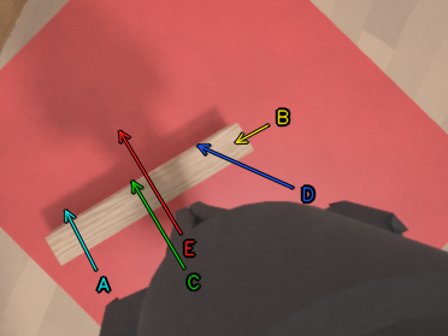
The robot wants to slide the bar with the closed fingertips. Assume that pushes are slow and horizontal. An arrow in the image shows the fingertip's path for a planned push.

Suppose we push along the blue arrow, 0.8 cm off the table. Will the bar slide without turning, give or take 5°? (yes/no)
no
